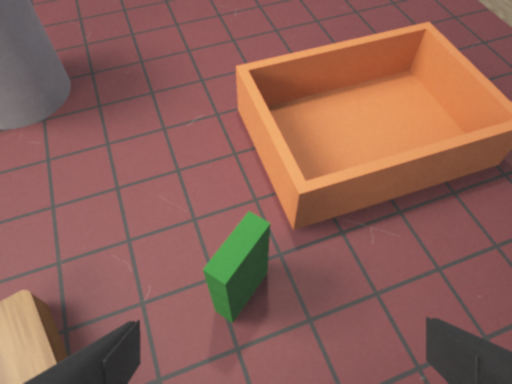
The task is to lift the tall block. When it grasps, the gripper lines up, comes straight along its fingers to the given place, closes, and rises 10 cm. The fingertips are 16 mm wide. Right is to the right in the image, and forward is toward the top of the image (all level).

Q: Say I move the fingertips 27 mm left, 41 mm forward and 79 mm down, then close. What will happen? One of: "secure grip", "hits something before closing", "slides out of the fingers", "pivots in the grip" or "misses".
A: secure grip
